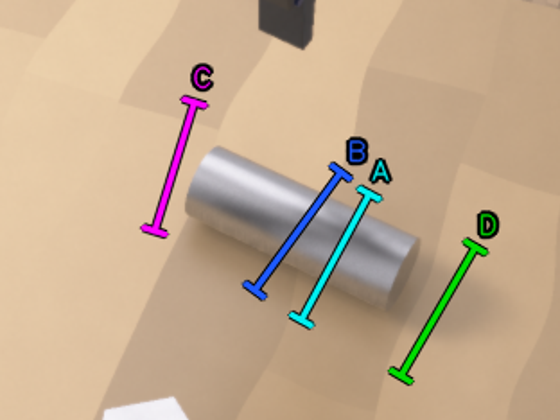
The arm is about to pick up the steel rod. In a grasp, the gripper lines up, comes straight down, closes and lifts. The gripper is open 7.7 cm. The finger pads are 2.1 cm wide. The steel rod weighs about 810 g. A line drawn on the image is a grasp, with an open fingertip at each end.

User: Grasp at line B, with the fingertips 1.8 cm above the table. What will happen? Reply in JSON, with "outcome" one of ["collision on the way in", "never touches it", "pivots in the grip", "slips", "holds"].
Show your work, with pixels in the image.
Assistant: Open fingertips: [254, 290] and [340, 172]
Way in: clear.
The fingers overlap it by 1.8 cm from their tips.
Width at the pads: 3.5 cm
Once gripped, the pads press on it head-on.
Weight: about 810 g
Center of mass: [301, 226], 0.0 cm horizontally from the middle of where it's gripped
The pads can hold that.
Answer: {"outcome": "holds"}
